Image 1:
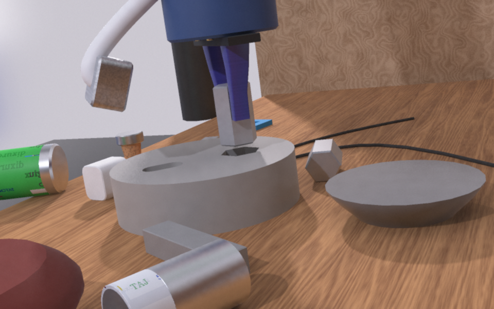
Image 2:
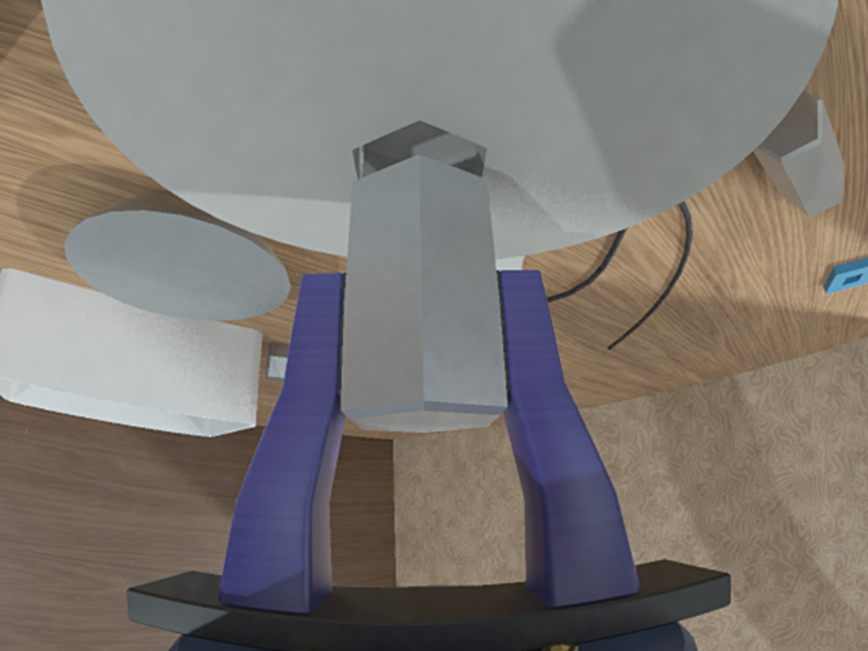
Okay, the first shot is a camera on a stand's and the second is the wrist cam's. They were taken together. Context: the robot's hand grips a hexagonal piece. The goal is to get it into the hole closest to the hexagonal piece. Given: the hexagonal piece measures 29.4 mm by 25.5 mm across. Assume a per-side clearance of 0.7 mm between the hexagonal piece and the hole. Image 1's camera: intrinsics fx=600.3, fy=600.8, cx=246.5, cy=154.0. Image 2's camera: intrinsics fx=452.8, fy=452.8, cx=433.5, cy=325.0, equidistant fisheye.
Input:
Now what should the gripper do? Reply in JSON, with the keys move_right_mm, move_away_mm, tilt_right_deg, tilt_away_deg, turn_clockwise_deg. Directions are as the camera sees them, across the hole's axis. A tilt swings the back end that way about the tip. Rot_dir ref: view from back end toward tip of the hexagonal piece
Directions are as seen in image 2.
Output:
{"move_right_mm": 0.0, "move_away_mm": 0.0, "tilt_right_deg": 0, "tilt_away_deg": 0, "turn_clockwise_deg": 0}
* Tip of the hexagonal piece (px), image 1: (239, 142)
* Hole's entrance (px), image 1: (240, 151)
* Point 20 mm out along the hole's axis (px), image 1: (236, 125)
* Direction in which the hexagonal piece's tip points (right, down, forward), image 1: [0.13, 0.97, 0.22]
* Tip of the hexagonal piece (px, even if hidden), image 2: (420, 197)
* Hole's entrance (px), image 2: (419, 172)
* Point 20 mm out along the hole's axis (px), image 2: (421, 253)
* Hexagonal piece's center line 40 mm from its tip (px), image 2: (423, 393)
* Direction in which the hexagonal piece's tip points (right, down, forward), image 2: [-0.03, -0.94, 0.34]
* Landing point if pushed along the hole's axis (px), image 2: (419, 172)
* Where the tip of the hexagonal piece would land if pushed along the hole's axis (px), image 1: (240, 151)
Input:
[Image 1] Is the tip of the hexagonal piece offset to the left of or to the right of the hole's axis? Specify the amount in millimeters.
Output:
0 mm
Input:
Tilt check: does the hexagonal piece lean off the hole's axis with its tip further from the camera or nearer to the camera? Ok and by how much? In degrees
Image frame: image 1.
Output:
0°
